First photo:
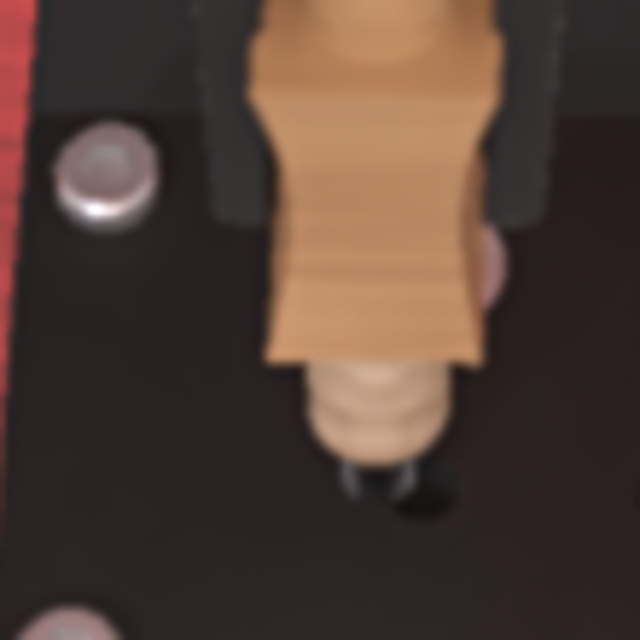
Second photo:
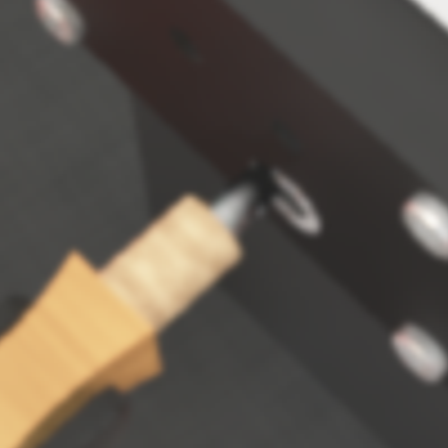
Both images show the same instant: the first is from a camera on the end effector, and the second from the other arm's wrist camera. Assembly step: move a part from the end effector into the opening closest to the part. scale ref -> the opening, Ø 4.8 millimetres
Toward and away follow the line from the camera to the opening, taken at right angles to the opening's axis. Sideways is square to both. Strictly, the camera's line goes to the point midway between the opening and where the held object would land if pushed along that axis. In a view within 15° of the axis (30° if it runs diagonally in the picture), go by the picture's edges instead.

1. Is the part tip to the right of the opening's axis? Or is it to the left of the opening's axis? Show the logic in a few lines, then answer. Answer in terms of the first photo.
Leading end at [378, 475], opening at [423, 487]
Gap along the axis ≈ 5.2 mm
Pushed straight in, it lands at [378, 520]
Its miss has a component of 44.4 px to the left
Scale that way ≈ 15.85 px/mm
Offset = 44.4 / 15.85 = 2.8 mm
Answer: Left
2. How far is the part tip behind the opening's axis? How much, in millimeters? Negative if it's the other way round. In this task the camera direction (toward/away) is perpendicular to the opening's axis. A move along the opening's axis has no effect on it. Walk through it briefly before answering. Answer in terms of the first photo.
The first photo: leading end at [378, 475], opening at [423, 487]
The second photo: leading end at [269, 176], opening at [287, 137]
Let g be the gap along the axis, d the offset away from the first photo's camera, and s the offset to the right in the first photo
s ≈ -2.8 mm
In the first photo it looks 0.7 mm out along the axis: 0.51 g + 0.86 d + 0.01 s = 0.7
In the second photo it looks 4.0 mm out along the axis: 0.95 g + 0.28 d + 0.11 s = 4.0
Solving: g = 5.2 mm, d = -2.2 mm
Answer: -2.2
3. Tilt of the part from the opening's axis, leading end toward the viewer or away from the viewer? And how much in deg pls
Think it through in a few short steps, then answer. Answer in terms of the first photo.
If it were straight, the part would be seen about 31° from end-on
It's seen about 31° from end-on
Its back end leans 31 - 31 = 0°
Answer: 0°
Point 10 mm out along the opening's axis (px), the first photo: [426, 396]
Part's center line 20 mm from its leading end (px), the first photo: [379, 276]
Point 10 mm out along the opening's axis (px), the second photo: [217, 199]
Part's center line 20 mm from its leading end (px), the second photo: [123, 307]
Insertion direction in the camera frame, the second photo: [0.69, -0.60, 0.42]
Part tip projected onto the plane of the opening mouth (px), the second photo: [305, 144]
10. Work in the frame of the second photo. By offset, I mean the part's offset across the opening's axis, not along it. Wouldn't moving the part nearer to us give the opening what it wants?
No
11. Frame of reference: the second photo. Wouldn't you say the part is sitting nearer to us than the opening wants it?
Yes
